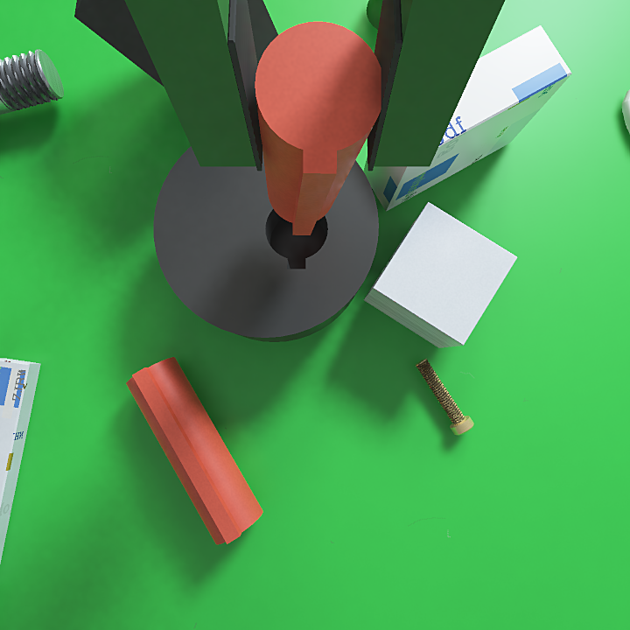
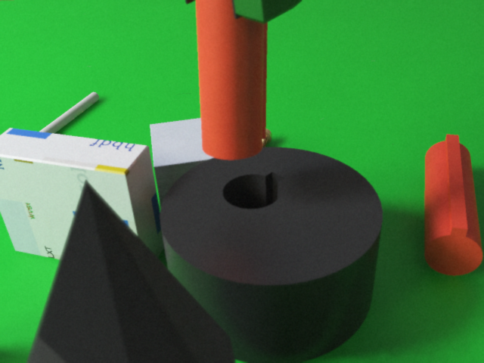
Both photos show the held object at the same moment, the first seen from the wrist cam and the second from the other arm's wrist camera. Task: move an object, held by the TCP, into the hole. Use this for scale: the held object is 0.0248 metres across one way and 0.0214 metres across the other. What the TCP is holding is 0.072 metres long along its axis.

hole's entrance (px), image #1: [296, 228]
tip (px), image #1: [301, 190]
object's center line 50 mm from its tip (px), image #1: [311, 133]
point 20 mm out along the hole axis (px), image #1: [294, 211]
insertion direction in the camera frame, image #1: [0.00, 0.10, 1.00]
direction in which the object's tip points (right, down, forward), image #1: [-0.07, -0.02, 1.00]
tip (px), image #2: [232, 147]
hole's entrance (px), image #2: [251, 190]
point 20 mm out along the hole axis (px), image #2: [250, 146]
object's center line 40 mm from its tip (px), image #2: [230, 32]
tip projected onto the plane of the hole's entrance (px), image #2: [235, 195]
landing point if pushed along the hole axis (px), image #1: [303, 211]

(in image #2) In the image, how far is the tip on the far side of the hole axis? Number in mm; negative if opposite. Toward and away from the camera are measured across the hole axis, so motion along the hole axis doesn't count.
-2.5

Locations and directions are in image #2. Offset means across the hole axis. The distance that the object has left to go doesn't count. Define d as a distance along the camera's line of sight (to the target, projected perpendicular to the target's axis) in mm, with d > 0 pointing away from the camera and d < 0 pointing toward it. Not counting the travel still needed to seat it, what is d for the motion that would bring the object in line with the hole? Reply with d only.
2.5

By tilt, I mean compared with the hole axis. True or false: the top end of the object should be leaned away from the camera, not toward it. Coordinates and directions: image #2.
False

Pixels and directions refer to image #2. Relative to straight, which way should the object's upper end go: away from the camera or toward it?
Its upper end should go toward the camera.

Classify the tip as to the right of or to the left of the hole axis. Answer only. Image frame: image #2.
left

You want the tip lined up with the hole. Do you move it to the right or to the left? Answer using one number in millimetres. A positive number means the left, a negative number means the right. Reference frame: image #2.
-6.3

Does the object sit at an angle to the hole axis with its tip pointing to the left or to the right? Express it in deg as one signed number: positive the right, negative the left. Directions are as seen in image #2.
-2

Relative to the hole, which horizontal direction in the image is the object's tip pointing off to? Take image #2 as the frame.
Left

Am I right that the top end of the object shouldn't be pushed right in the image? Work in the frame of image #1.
Yes

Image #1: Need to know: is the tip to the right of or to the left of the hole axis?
right
